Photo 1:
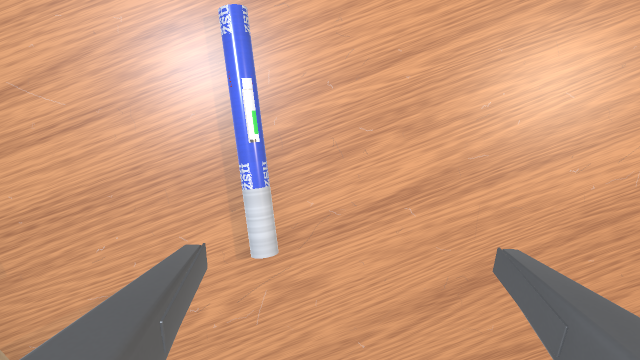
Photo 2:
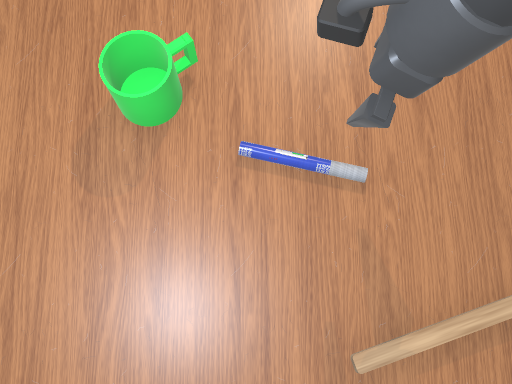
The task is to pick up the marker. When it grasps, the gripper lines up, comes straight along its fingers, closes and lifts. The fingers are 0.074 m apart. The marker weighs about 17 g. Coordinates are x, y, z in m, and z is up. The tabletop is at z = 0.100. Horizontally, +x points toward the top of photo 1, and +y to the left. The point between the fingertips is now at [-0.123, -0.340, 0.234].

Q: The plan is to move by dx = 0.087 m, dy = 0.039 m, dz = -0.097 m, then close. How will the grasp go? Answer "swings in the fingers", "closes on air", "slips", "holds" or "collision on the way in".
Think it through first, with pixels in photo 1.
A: Open fingertips: [177, 22] and [330, 25]
Their height above the table: 0.037 m
Way in: clear.
Between the pads: nothing. They close 0.021 m short of it.
Answer: closes on air

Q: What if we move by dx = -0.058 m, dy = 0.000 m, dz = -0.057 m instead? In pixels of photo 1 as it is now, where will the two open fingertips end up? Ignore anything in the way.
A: [248, 352] and [425, 353]

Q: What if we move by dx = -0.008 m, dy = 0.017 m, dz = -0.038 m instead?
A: [189, 245] and [397, 248]

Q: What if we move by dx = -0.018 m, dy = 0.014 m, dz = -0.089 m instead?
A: [229, 238] and [380, 240]

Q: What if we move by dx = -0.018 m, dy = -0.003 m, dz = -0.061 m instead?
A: [256, 254] and [432, 256]

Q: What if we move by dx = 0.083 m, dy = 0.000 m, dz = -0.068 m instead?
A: [247, 10] and [426, 14]

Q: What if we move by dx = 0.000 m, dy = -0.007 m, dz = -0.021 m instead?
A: [249, 235] and [487, 239]

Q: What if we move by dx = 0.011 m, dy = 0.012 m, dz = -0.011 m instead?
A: [174, 205] and [437, 210]
